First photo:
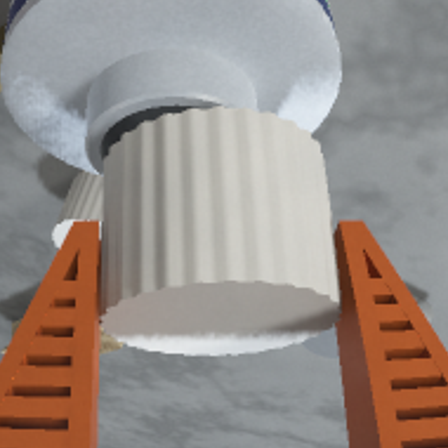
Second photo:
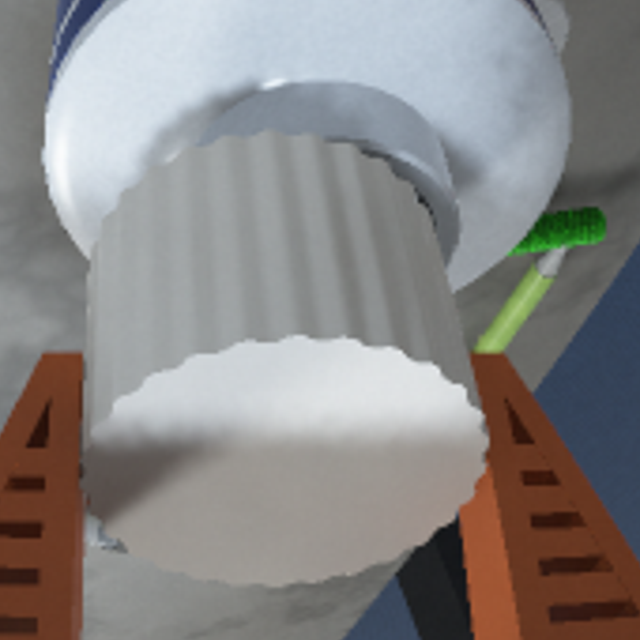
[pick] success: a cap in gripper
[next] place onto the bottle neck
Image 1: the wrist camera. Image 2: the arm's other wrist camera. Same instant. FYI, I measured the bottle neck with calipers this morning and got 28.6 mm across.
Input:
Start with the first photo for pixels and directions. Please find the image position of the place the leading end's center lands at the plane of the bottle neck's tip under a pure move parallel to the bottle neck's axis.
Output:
(212, 151)
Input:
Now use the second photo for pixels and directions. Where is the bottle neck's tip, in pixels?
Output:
(324, 247)
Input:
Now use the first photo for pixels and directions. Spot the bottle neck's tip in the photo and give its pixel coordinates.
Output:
(173, 151)
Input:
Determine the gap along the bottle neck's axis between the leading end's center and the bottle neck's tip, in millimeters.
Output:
3 mm
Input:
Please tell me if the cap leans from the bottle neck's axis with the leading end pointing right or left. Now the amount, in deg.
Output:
0°
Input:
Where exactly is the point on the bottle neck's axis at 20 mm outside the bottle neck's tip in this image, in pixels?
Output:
(176, 262)
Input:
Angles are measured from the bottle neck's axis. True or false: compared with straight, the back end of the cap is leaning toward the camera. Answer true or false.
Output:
false
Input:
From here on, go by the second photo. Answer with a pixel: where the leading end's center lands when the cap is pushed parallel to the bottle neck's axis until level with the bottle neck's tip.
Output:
(262, 247)
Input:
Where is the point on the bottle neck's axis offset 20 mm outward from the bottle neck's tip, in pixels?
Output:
(346, 406)
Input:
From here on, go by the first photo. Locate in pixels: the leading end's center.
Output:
(213, 169)
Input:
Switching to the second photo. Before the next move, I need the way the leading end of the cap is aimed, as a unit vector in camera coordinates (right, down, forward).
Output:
[0.00, -0.70, 0.72]
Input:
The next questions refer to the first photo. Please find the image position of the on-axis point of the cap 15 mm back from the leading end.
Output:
(218, 256)
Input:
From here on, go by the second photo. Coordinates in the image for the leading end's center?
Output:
(264, 272)
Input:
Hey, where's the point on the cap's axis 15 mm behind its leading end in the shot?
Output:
(276, 386)
